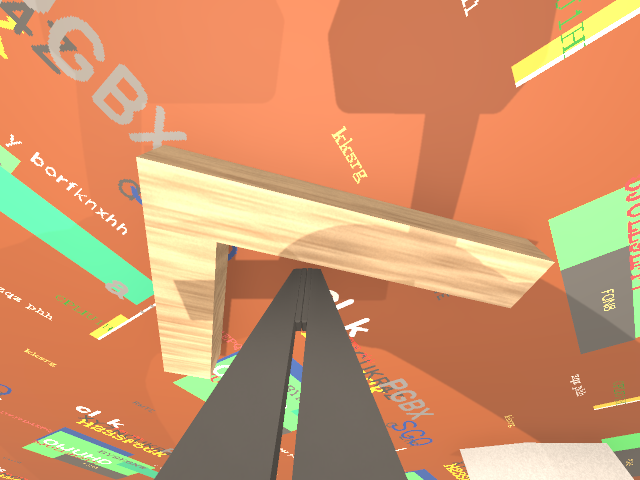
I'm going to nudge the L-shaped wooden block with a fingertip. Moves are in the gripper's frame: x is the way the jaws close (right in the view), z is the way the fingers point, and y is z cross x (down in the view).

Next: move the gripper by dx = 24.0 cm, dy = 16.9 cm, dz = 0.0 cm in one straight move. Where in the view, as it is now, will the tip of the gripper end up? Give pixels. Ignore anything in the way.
[633, 446]

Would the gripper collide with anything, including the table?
No.

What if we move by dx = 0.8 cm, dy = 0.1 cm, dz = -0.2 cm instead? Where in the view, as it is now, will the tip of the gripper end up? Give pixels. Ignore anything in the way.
[324, 277]

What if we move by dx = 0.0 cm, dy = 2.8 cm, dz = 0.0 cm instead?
[309, 315]

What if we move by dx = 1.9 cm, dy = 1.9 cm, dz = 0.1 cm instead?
[349, 300]

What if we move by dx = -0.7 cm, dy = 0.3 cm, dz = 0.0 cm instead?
[292, 277]
